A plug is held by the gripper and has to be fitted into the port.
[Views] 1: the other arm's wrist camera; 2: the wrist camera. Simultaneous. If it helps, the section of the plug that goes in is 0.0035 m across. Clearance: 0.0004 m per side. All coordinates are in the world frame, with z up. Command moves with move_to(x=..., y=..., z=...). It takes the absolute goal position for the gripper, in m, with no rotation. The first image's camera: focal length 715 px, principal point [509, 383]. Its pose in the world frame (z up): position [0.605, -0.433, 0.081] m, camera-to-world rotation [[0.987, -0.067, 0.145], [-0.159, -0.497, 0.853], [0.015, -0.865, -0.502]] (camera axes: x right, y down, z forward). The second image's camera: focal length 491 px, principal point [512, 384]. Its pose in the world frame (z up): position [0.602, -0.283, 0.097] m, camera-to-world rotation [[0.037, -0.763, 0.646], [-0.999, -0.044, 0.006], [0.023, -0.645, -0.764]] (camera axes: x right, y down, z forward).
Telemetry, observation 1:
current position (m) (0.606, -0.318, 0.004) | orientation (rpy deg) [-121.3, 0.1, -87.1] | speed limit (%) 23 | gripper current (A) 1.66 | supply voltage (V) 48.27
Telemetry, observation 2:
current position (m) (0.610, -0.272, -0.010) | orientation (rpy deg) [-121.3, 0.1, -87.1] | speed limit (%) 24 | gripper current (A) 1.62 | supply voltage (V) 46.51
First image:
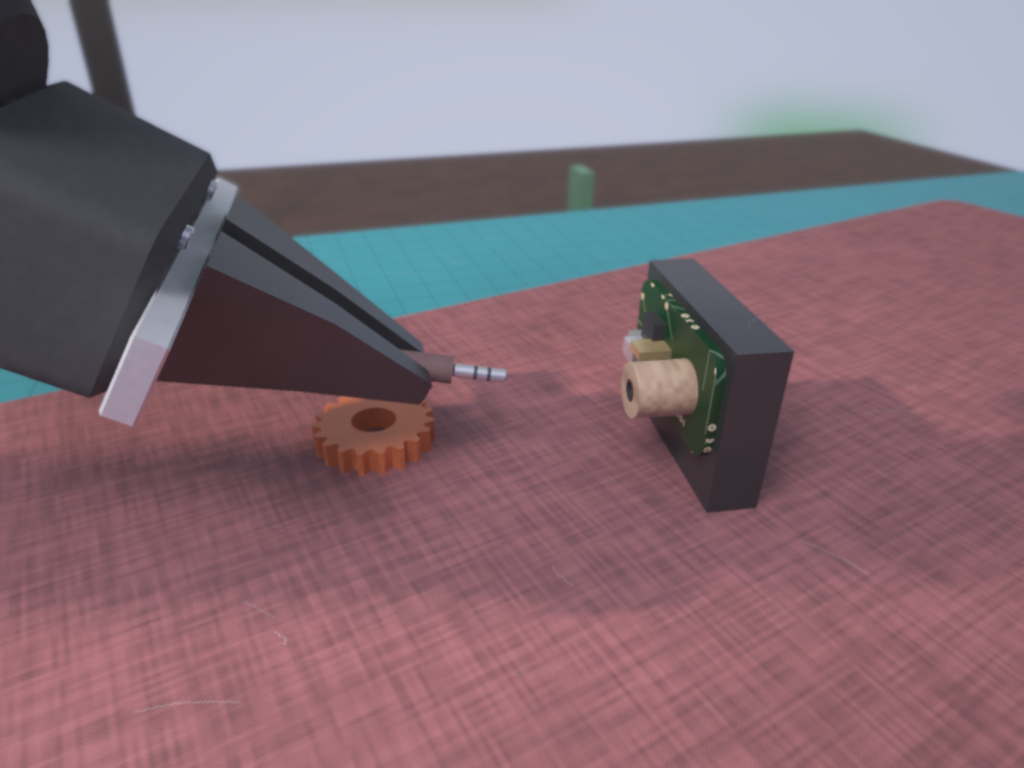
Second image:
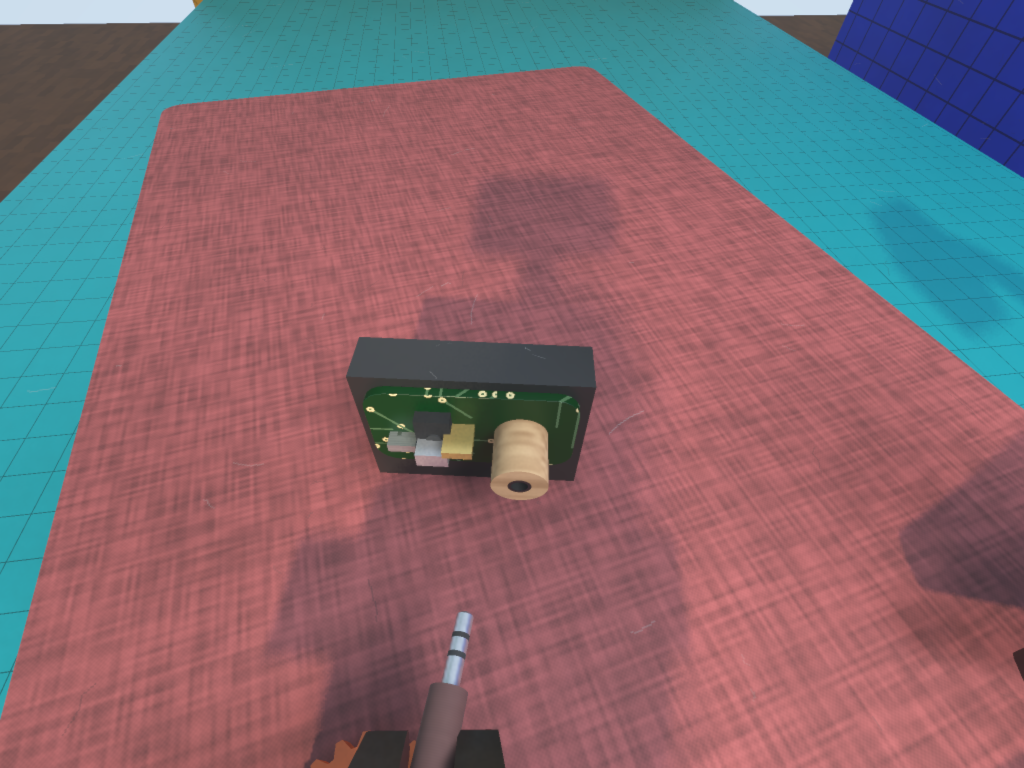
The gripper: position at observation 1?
(0.606, -0.318, 0.004)

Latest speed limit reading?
24%

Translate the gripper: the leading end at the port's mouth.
move_to(x=0.640, y=-0.282, z=-0.011)

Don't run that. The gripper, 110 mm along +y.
move_to(x=0.610, y=-0.162, z=-0.010)
